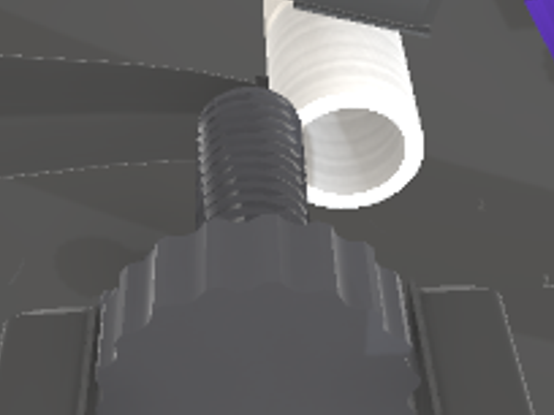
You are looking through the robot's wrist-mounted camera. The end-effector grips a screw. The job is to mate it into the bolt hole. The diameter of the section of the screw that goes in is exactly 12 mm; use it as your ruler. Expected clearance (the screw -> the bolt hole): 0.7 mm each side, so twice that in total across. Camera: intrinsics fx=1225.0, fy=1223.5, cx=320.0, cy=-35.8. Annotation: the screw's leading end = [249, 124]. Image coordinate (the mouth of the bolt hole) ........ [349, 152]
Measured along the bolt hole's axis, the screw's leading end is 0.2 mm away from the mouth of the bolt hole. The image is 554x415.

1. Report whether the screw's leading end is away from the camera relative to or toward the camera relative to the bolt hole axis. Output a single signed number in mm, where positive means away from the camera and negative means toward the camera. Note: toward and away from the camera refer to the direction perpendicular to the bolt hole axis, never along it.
-6

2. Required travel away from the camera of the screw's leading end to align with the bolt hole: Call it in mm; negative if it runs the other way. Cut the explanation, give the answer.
6

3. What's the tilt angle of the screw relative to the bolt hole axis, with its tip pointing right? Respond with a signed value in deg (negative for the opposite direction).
0

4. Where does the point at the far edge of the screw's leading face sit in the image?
[254, 162]

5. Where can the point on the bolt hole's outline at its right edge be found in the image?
[406, 146]

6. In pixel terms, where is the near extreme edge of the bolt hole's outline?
[346, 107]

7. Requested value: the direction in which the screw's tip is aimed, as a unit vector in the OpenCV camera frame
[-0.07, -0.53, 0.84]

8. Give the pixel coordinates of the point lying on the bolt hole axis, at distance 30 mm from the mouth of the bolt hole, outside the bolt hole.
[379, 358]

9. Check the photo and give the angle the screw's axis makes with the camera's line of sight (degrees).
40°

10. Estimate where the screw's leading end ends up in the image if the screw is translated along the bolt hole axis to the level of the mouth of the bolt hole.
[249, 123]

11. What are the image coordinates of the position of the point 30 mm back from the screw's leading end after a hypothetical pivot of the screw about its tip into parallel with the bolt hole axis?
[258, 331]
